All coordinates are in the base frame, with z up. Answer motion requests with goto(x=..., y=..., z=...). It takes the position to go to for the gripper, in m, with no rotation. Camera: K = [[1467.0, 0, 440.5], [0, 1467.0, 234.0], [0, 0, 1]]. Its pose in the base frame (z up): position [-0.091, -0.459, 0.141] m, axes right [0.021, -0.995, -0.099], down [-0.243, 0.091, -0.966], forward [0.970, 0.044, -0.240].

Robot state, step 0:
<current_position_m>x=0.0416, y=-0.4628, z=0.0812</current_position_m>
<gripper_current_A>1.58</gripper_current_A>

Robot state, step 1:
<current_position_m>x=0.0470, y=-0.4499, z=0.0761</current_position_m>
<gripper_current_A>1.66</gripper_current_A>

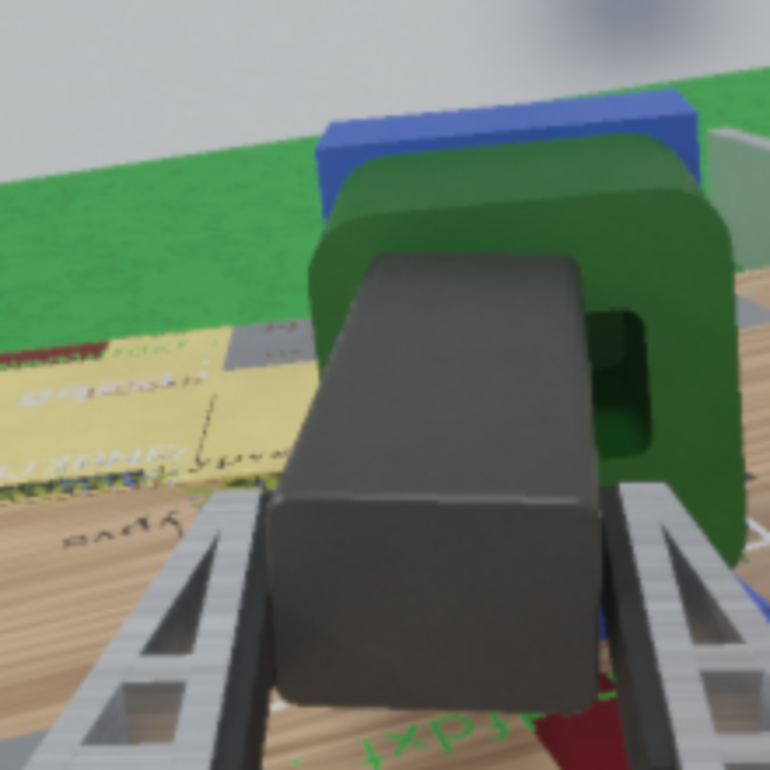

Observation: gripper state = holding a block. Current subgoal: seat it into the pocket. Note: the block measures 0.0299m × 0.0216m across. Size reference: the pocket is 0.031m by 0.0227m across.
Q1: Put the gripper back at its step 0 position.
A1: goto(x=0.0416, y=-0.4628, z=0.0812)
